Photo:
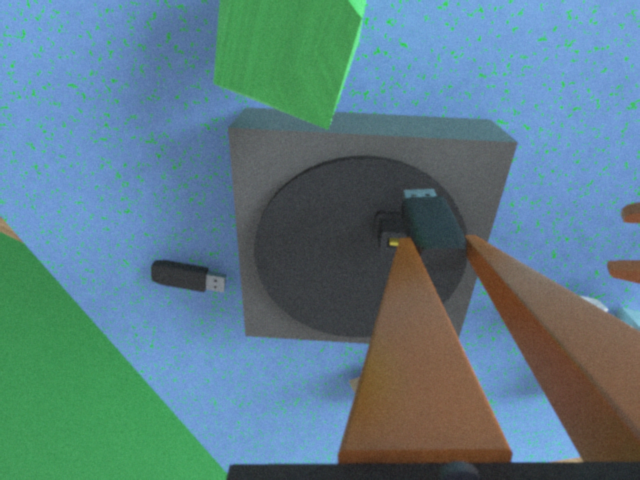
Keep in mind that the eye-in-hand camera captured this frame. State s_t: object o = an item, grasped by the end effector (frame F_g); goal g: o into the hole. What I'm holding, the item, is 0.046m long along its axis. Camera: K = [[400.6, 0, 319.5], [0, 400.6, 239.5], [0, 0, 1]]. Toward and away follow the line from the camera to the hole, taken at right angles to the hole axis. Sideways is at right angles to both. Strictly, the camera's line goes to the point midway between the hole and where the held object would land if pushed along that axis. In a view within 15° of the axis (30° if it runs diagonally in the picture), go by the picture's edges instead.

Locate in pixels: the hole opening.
(401, 243)
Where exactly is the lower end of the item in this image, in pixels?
(418, 194)
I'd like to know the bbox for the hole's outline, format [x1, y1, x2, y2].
[386, 237, 416, 249]
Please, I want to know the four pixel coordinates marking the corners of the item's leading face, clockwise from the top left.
(403, 189), (433, 188), (432, 198), (402, 200)
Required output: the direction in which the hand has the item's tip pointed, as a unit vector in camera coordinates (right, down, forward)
[0.05, -0.52, 0.85]
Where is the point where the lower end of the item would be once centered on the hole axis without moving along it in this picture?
(402, 248)
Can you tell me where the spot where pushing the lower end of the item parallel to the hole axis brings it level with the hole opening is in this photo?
(416, 190)
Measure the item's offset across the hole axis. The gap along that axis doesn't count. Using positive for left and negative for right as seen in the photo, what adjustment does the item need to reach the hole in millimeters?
+12.2 mm
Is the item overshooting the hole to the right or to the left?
right
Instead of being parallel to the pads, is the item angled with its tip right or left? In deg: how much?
1 degree right
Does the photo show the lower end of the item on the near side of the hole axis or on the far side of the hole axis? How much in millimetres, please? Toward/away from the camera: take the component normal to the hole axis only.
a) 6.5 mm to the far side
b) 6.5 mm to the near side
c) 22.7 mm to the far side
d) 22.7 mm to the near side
d
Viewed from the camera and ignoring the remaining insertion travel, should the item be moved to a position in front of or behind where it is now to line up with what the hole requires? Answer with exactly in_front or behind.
behind
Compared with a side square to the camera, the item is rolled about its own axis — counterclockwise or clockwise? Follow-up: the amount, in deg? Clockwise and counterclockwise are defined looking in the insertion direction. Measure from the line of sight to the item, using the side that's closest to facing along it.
21 degrees clockwise
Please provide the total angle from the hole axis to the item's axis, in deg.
0
